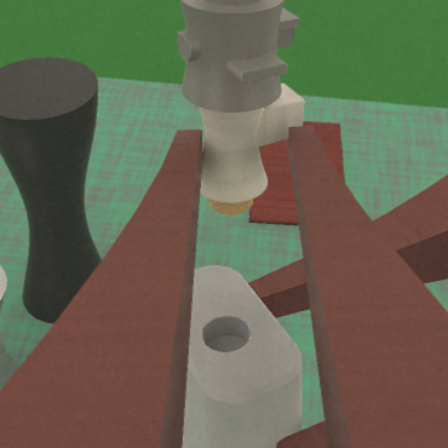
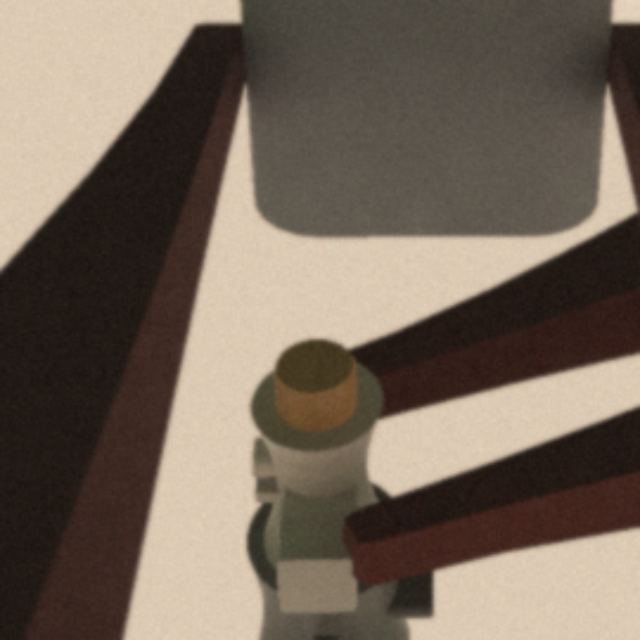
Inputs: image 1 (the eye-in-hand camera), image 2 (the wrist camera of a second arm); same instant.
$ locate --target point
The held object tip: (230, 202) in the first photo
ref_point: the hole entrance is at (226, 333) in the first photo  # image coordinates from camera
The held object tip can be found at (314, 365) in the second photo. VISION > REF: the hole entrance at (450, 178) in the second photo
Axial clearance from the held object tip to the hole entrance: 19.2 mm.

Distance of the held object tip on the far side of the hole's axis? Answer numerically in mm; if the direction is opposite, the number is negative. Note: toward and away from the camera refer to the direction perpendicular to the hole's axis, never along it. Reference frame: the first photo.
+18.3

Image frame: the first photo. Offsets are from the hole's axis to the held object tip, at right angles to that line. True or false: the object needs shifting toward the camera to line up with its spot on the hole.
True

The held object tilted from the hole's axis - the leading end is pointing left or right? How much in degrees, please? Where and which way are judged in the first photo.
Left, 2°

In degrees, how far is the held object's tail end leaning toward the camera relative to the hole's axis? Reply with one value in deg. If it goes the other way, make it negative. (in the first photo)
0
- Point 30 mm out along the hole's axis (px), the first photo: (220, 213)
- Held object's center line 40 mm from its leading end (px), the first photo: (232, 29)
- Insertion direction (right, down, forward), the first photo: [0.02, 0.89, 0.46]
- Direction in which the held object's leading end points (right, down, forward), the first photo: [-0.02, 0.89, 0.46]
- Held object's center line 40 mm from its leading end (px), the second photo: (331, 604)
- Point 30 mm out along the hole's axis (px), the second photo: (448, 371)
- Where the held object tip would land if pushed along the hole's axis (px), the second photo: (307, 234)
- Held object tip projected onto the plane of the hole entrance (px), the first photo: (233, 272)

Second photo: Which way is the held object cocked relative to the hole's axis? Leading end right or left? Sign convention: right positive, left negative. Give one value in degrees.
-1

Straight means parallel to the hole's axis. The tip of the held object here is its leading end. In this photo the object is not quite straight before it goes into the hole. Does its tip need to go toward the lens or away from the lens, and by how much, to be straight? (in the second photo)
Toward the lens, 2°

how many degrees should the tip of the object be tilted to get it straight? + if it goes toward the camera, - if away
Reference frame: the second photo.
+2°

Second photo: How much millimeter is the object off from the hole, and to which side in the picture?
15.9 mm to the left

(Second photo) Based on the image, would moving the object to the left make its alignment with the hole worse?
Yes
